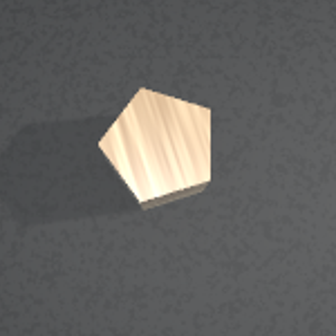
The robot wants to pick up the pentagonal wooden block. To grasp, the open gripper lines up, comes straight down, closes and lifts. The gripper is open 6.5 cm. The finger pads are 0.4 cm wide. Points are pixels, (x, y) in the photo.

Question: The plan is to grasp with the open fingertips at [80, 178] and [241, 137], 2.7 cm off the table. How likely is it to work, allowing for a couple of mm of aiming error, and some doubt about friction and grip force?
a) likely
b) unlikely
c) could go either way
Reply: a
